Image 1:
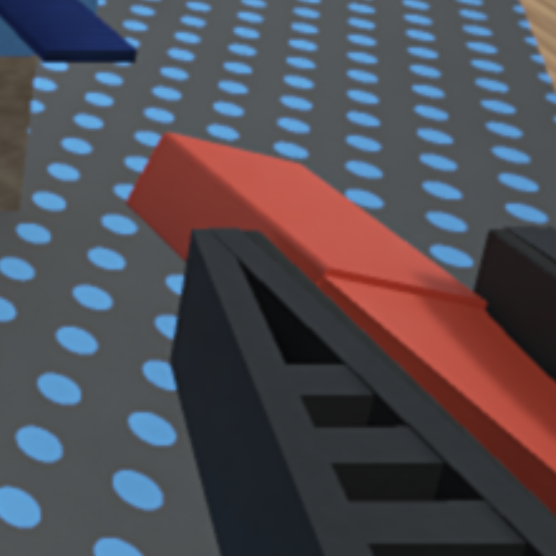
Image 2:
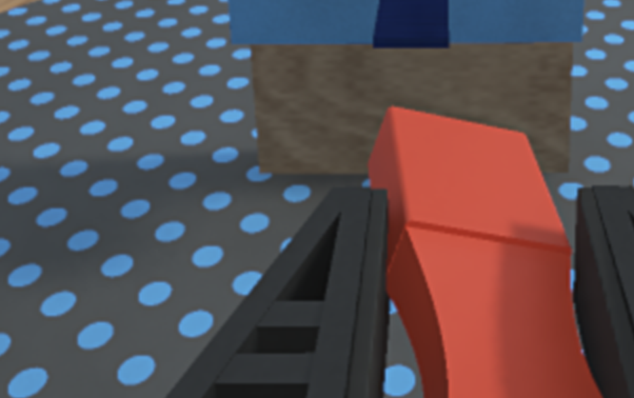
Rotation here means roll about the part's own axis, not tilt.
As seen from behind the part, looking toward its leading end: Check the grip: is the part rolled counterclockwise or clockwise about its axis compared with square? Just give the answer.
Clockwise
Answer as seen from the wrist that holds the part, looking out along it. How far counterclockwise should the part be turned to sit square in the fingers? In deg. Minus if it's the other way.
+19
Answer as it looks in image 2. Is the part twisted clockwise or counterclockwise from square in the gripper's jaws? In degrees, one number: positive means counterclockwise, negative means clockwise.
-19
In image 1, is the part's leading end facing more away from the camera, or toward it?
Away
